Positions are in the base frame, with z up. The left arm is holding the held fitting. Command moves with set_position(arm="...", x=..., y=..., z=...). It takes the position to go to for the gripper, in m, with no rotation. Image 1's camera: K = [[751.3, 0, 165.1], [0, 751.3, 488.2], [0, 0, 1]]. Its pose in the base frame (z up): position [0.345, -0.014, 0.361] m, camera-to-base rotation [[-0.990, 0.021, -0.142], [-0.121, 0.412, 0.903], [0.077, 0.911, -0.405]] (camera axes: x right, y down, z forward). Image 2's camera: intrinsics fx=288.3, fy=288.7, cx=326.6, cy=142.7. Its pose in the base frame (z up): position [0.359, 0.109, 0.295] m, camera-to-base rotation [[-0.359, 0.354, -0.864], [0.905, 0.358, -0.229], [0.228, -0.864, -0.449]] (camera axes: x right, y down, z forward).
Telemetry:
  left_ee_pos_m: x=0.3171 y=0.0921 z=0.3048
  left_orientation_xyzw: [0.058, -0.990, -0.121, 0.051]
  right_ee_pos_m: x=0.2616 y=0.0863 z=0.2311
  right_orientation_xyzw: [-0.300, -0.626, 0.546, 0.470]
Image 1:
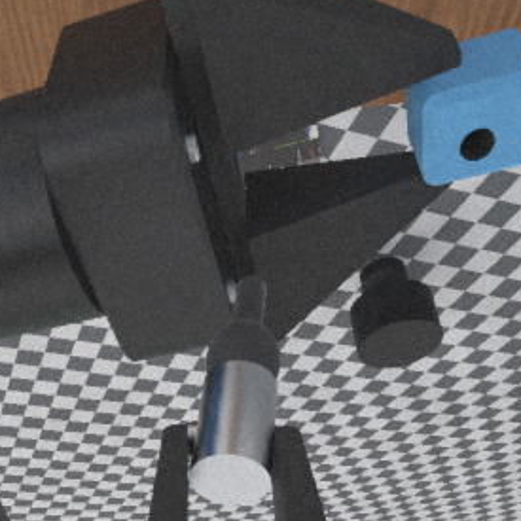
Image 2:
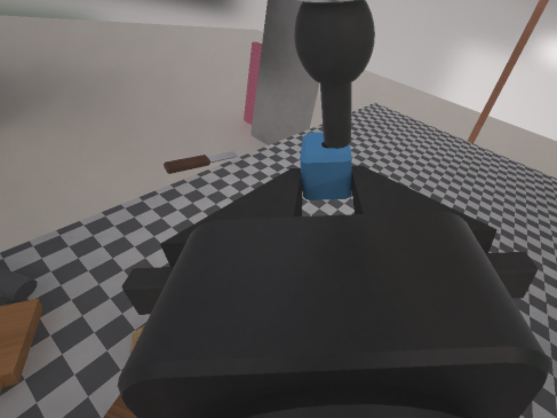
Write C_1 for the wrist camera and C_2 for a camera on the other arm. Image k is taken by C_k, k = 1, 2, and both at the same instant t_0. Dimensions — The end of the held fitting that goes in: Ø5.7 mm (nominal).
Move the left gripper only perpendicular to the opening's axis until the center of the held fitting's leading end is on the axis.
set_position(arm="left", x=0.2742, y=0.0729, z=0.3053)
